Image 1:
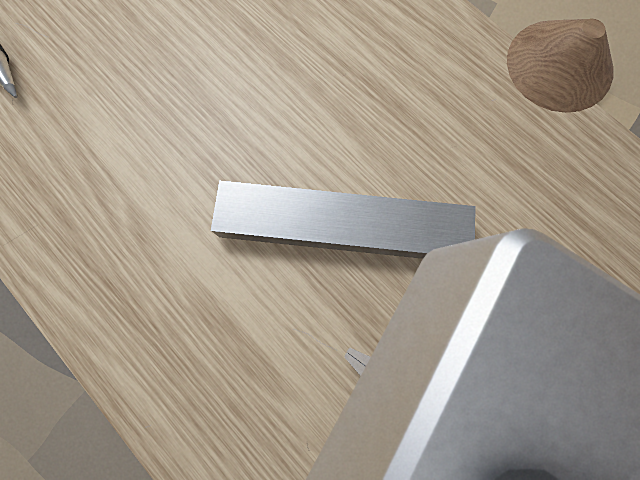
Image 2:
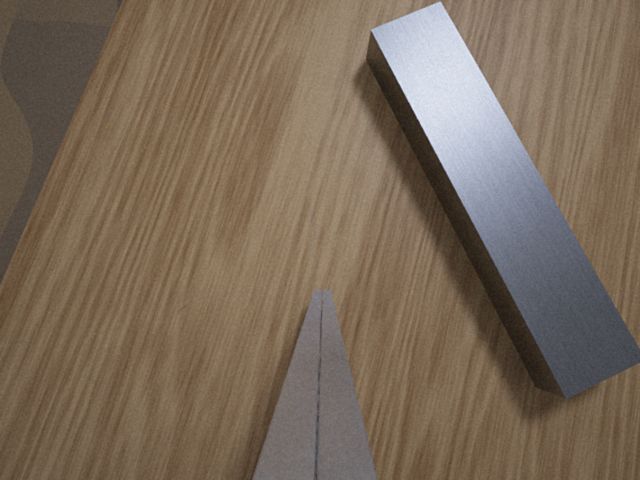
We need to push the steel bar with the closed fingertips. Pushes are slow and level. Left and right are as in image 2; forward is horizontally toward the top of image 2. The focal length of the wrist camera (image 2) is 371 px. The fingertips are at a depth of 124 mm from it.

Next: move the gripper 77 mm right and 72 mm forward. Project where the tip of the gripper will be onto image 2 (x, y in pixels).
[531, 100]

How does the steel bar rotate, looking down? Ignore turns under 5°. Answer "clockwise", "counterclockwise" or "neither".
clockwise
